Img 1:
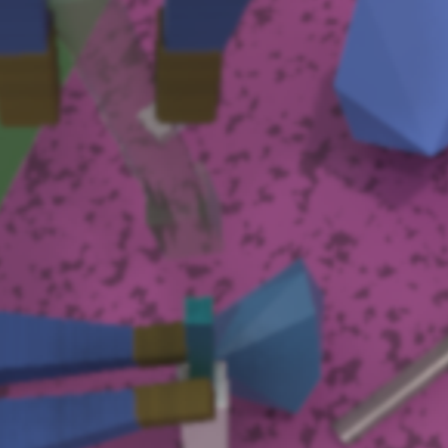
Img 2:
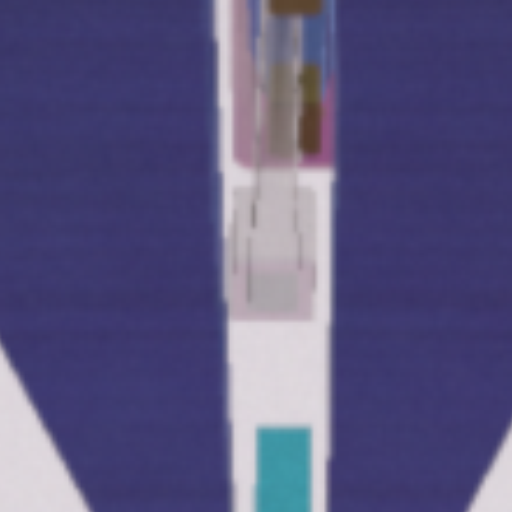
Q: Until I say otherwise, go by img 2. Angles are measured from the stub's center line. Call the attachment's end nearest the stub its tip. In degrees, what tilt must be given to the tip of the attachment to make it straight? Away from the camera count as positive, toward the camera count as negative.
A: -10°
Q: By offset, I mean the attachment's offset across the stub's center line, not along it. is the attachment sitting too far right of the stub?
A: no
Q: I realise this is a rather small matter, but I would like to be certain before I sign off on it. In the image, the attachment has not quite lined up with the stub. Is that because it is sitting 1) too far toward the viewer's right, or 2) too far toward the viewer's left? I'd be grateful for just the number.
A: 2
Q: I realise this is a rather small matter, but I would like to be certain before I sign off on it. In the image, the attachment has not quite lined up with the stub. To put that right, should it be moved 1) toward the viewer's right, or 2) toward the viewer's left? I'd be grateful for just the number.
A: 1
